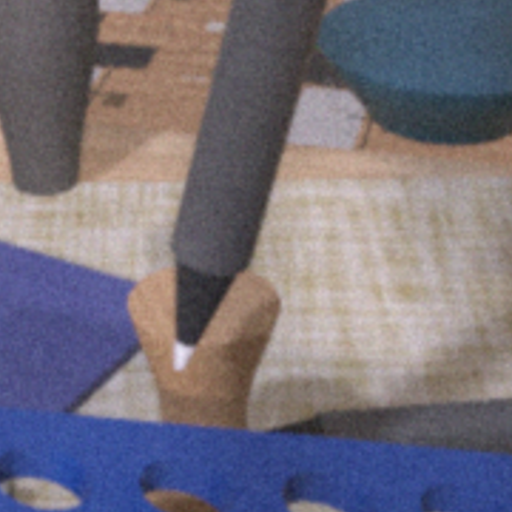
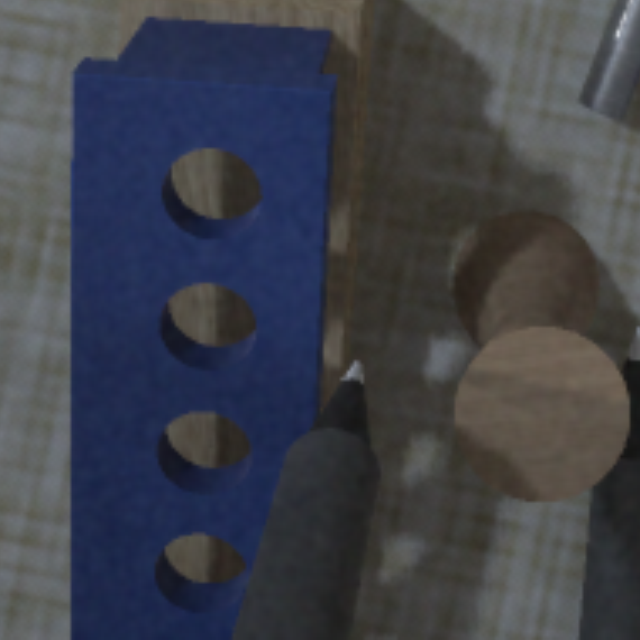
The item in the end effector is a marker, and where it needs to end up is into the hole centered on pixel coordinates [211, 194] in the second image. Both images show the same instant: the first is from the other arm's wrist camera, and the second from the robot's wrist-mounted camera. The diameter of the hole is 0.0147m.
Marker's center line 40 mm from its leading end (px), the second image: (306, 576)
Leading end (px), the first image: (179, 368)
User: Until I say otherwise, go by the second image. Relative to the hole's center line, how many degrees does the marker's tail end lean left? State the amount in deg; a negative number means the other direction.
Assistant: +3
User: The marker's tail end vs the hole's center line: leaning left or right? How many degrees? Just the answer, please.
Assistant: Left, 3°
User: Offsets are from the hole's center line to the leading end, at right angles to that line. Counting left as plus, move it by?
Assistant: 27 mm
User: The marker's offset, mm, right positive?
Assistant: 27 mm
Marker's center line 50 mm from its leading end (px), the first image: (255, 88)
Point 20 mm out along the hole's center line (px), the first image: (66, 365)
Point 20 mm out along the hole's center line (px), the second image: (180, 268)
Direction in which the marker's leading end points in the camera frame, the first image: [-0.17, 0.81, 0.56]
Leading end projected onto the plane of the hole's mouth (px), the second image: (361, 340)
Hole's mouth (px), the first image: (42, 477)
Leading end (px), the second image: (357, 365)
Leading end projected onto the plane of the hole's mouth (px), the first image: (171, 399)
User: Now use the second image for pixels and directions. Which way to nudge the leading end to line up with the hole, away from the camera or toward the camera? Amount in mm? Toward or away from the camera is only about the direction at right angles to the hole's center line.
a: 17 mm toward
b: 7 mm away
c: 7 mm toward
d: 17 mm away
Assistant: a
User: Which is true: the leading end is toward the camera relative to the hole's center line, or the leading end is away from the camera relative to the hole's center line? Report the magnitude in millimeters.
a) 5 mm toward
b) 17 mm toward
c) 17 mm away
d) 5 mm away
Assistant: c
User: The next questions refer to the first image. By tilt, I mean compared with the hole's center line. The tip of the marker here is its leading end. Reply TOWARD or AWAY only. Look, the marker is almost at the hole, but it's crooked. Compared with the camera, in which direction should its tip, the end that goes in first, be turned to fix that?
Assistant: TOWARD
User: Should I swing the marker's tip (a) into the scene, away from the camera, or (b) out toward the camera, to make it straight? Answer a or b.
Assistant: b
